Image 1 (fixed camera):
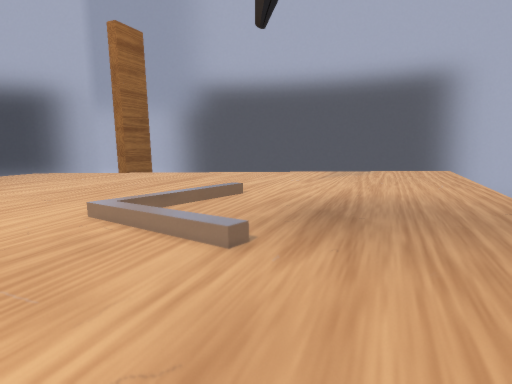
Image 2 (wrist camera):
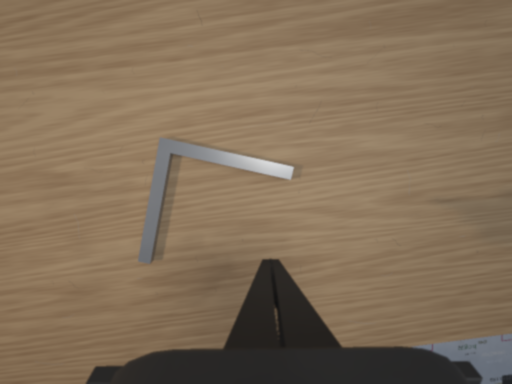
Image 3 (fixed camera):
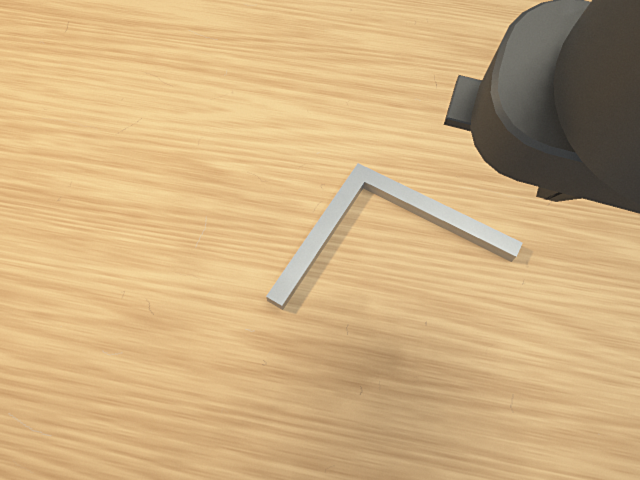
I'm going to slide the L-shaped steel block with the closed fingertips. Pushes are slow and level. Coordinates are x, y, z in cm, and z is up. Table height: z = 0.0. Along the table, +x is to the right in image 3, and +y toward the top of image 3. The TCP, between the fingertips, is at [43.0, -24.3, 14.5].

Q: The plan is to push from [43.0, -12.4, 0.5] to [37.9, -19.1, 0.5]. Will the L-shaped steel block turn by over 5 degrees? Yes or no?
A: Yes
